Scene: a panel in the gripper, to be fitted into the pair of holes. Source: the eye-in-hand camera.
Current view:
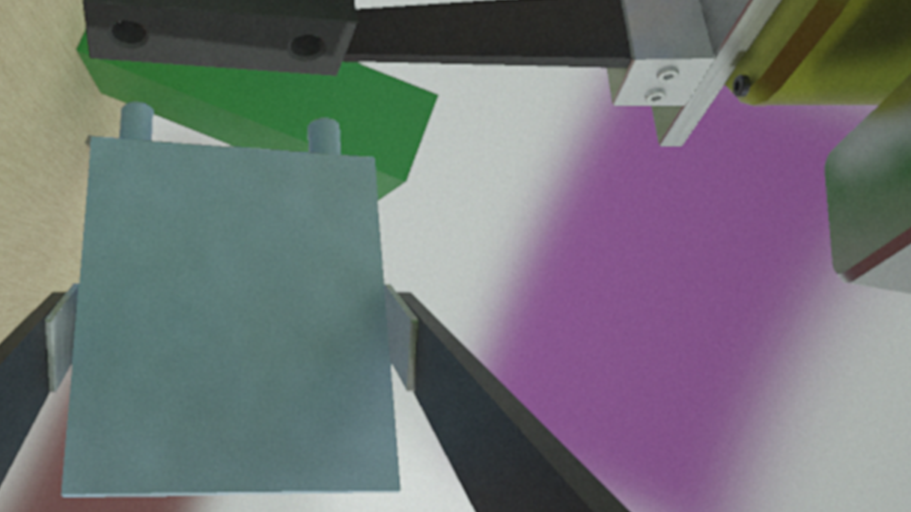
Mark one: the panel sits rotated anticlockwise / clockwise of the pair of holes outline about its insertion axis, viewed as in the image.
clockwise
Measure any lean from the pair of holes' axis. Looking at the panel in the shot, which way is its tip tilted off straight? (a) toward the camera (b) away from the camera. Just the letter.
a
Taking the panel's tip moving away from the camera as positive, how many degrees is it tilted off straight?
-6°
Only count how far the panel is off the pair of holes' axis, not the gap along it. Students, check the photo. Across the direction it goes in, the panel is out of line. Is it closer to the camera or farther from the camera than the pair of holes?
Farther
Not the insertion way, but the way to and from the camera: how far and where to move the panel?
1 mm closer to the camera
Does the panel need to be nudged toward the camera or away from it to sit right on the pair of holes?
Toward it
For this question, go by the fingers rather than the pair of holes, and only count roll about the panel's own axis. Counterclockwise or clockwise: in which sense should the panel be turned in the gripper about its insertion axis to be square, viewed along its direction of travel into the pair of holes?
Counterclockwise
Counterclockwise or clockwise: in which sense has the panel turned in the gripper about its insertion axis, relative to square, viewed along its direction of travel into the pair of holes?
Clockwise
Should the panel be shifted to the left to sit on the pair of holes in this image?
Yes
